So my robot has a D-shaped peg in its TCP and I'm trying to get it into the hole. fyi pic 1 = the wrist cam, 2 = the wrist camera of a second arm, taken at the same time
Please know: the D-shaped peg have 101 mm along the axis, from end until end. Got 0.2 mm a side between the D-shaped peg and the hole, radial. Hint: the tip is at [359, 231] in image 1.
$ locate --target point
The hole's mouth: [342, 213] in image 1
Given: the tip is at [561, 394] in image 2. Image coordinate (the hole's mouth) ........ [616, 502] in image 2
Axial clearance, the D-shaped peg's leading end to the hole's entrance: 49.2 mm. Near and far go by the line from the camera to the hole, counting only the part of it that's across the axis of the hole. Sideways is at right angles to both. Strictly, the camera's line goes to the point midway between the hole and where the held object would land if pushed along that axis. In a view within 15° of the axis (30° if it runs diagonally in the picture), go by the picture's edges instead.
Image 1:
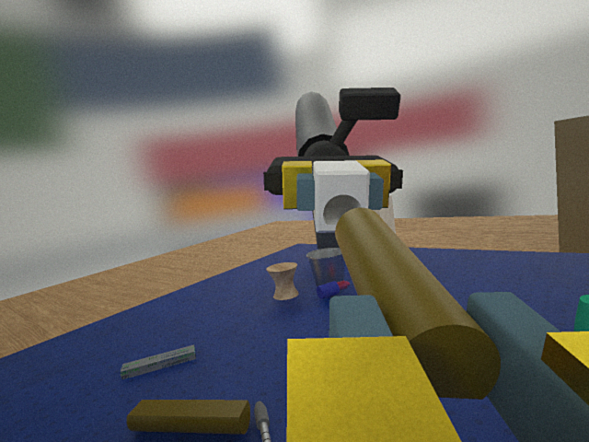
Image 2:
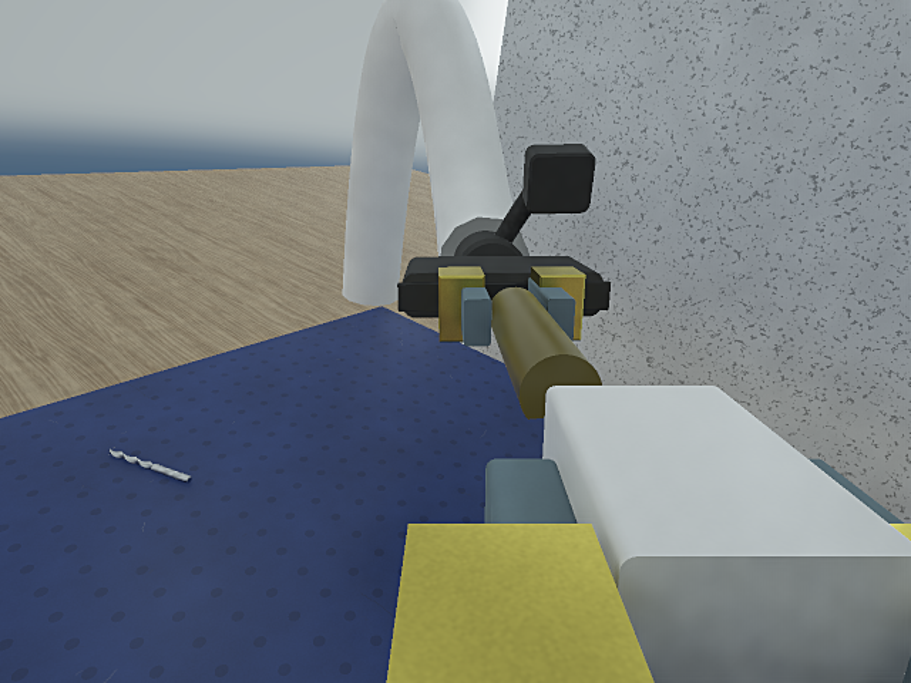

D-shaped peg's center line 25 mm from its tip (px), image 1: [370, 249]
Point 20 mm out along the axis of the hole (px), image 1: [346, 223]
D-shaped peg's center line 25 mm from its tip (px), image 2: [544, 366]
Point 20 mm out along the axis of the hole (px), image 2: [593, 456]
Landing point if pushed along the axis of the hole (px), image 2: [604, 484]
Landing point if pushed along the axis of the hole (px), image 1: [347, 206]

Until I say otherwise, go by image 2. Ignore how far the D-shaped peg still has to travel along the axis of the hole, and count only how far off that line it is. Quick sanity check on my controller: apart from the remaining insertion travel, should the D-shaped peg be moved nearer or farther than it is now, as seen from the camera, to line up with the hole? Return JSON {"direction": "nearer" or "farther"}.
{"direction": "farther"}

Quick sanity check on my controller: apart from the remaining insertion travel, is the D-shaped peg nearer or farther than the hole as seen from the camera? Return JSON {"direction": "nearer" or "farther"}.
{"direction": "nearer"}

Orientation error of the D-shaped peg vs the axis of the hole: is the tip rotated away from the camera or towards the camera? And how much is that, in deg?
1° away

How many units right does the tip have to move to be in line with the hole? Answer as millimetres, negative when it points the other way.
0

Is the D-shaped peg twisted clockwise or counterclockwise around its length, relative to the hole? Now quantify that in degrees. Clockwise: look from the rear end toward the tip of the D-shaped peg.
5° clockwise

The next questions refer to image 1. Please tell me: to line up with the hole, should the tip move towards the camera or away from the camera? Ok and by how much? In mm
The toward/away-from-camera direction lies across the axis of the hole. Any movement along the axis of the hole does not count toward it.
3 mm away

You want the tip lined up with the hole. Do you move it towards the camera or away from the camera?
Away
